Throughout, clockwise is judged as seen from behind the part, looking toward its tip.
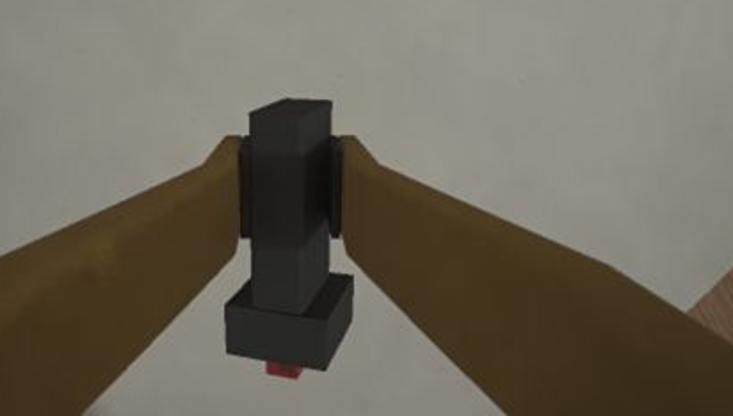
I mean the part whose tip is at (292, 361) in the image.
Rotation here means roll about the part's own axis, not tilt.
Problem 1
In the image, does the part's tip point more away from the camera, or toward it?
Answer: away

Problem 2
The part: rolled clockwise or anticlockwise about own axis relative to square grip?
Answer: clockwise
